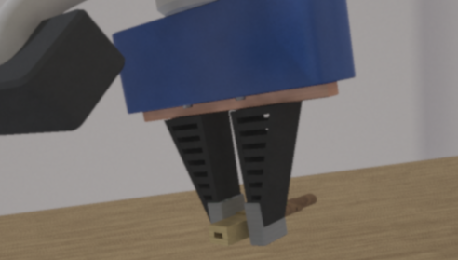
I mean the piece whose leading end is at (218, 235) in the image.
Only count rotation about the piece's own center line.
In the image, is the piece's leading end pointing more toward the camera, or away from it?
toward

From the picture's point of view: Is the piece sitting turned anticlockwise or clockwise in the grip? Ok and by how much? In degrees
4 degrees clockwise

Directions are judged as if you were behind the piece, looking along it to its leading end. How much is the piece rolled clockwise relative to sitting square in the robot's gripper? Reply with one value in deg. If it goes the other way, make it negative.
-4
